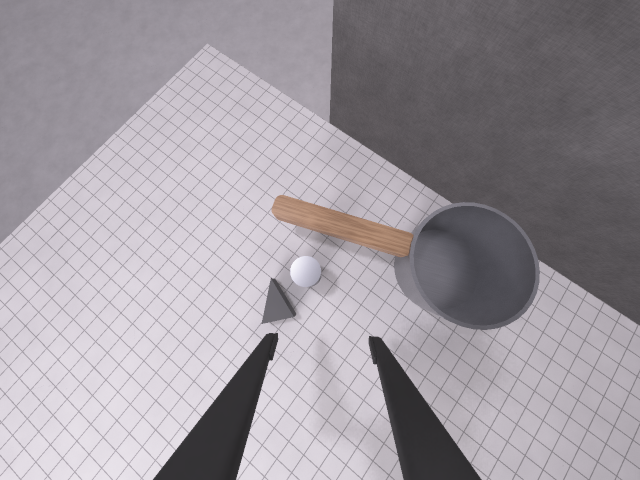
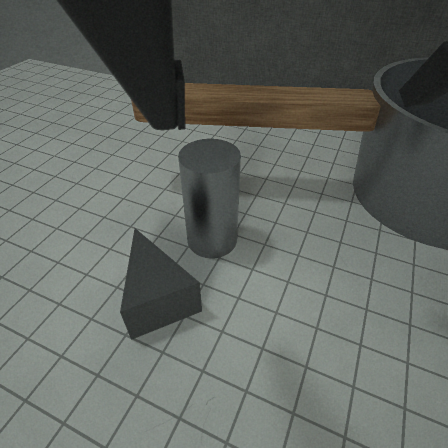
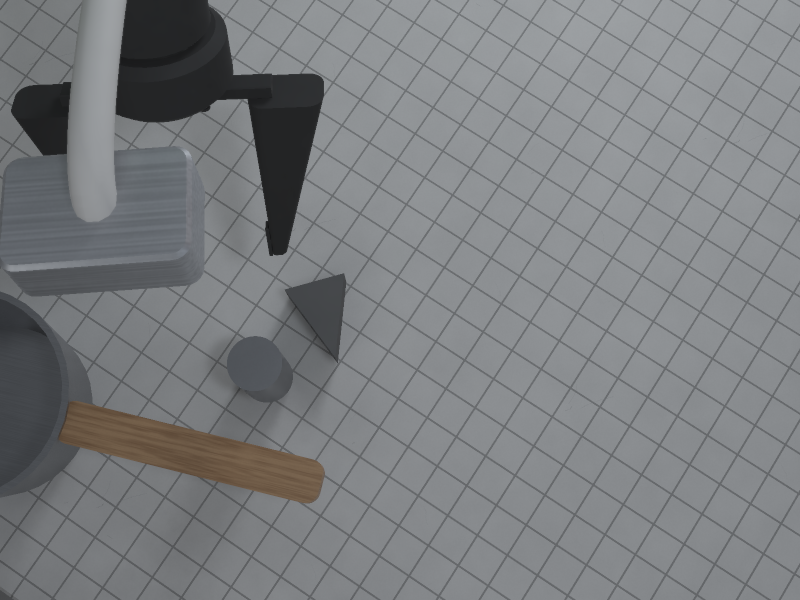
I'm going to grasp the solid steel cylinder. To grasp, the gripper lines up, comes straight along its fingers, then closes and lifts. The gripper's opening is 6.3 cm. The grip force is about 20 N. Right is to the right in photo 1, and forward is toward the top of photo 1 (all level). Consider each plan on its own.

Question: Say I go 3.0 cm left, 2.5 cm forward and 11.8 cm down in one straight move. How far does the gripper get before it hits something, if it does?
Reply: About 8.0 cm

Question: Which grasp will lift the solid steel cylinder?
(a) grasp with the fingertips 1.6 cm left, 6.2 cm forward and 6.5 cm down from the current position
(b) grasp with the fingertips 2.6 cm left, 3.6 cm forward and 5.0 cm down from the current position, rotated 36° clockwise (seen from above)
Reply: (a)

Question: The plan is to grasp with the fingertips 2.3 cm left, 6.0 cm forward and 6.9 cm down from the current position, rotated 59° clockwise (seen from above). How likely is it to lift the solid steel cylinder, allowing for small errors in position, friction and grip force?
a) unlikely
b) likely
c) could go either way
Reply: b

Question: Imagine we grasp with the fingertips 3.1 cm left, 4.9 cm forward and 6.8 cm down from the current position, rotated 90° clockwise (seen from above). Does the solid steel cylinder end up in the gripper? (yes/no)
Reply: no

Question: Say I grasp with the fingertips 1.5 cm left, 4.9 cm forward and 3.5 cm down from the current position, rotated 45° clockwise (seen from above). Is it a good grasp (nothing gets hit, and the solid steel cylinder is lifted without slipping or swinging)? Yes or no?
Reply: No

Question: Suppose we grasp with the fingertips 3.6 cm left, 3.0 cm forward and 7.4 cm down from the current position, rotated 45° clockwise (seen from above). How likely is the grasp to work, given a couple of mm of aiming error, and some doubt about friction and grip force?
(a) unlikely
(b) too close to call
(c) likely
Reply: a

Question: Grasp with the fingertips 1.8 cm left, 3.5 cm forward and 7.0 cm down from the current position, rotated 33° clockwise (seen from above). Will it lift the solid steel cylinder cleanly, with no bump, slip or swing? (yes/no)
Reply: no

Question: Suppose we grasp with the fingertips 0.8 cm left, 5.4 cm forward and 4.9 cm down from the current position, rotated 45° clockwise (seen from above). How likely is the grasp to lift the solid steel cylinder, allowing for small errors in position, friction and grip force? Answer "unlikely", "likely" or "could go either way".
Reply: could go either way

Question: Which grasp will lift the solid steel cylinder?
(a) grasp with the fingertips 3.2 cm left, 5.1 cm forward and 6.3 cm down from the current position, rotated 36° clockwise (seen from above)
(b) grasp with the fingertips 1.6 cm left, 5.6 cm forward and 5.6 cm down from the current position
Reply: (b)
